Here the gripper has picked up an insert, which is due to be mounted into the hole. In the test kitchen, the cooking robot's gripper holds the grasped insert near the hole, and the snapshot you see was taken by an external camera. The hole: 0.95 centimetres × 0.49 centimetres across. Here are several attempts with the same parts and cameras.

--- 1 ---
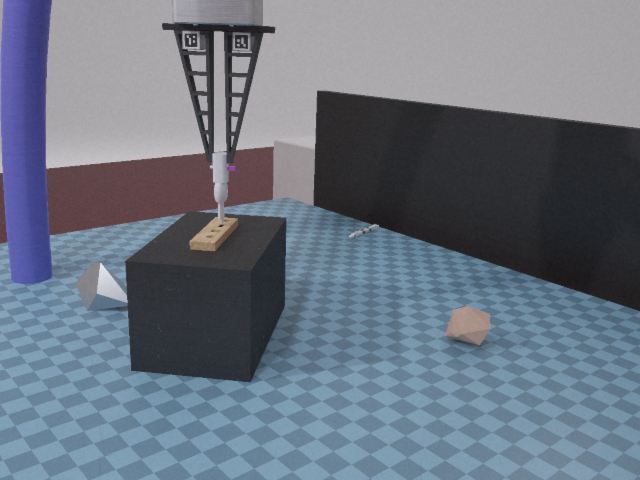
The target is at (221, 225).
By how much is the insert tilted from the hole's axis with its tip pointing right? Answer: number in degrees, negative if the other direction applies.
0
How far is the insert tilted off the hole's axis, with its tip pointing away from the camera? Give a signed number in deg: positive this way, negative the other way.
0
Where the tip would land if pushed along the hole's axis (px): (221, 225)

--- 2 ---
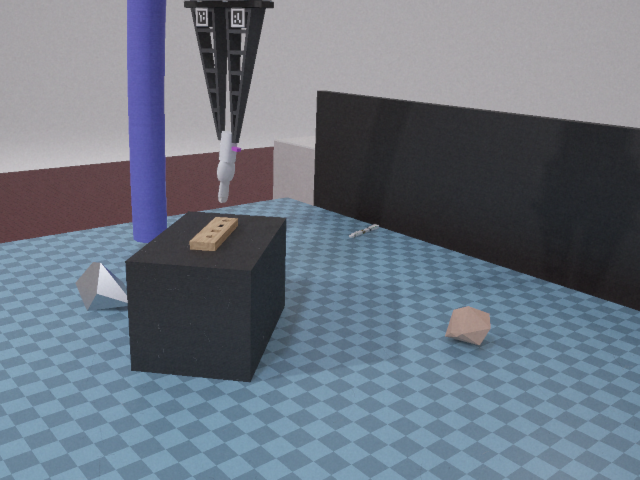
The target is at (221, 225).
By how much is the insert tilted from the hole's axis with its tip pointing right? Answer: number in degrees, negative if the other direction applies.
-6
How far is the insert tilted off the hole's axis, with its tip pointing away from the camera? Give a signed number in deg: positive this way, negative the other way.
2
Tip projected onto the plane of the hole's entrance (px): (222, 224)

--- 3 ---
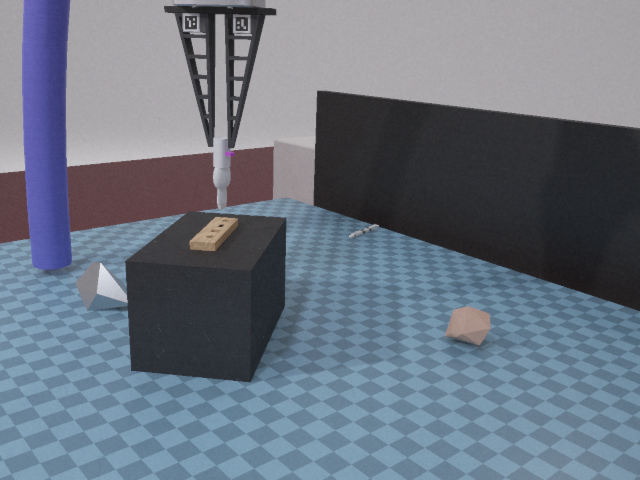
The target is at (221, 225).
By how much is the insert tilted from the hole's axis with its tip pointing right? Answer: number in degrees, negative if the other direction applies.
0
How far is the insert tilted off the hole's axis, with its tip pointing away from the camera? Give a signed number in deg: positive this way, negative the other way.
0
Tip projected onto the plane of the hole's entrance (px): (222, 226)

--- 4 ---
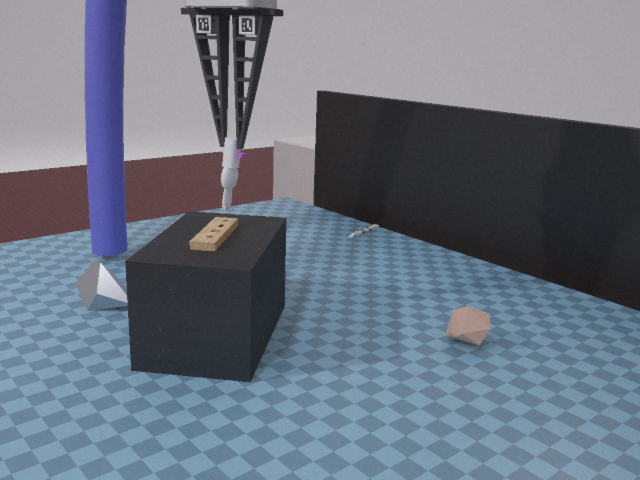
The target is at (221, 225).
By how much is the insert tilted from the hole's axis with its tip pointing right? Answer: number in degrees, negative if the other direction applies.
-6
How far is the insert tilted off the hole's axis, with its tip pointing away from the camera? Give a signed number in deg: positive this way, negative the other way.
-2
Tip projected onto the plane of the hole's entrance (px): (226, 226)

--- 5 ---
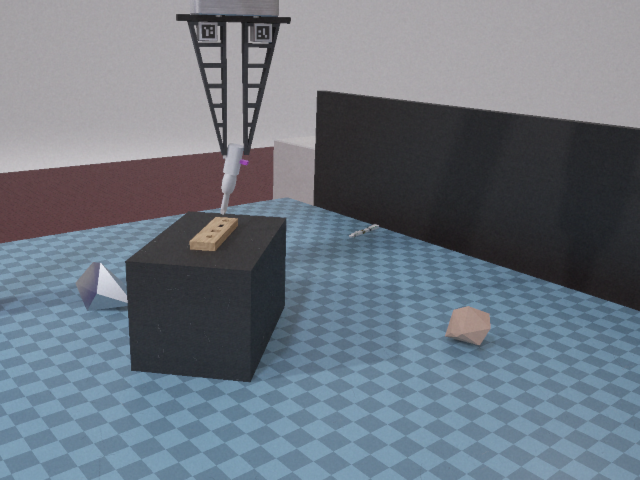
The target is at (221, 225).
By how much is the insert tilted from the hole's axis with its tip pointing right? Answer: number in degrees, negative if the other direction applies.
-11
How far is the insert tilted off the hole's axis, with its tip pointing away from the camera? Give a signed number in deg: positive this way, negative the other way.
4
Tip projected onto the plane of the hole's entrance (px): (223, 225)

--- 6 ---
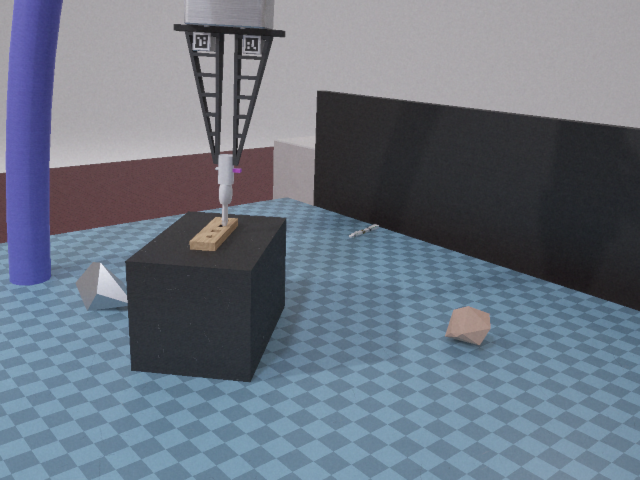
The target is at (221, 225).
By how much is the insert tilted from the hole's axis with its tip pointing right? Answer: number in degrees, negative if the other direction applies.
-2
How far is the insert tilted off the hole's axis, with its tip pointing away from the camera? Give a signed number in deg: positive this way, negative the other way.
-1
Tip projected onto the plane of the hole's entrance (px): (224, 226)

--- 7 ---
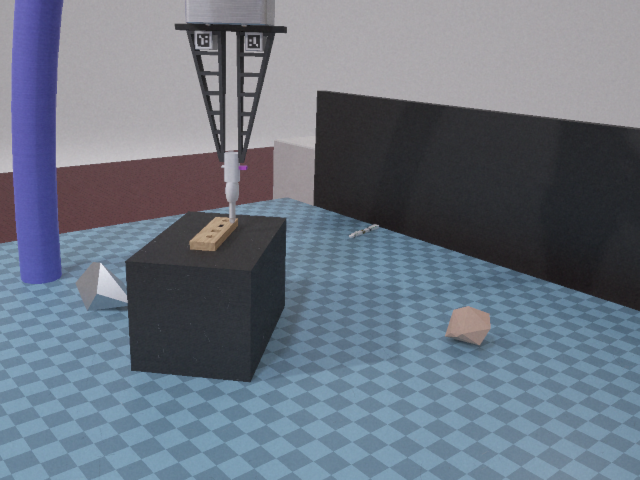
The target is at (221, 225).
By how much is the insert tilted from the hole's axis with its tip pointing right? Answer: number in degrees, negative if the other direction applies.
0
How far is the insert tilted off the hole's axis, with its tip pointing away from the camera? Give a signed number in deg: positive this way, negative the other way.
0
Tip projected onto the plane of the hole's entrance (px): (232, 225)
